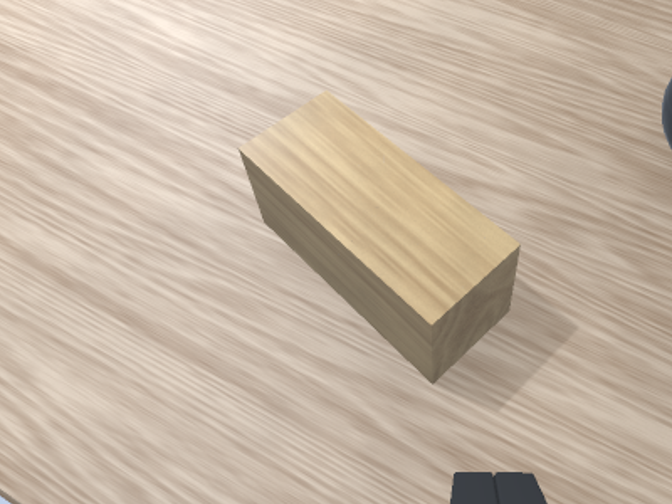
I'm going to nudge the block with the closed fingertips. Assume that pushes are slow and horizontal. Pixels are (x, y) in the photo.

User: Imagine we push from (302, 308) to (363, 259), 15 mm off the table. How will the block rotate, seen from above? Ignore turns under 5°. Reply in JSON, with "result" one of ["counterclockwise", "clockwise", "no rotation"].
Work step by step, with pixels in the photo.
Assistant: In the photo, it goes mostly right.
The center of mass is at (377, 232). Projected to the push's height, it's at (379, 247).
The push's line passes through the center of mass.
Pushing right, through the center of mass, slides it with almost no turn.
Answer: {"result": "no rotation"}
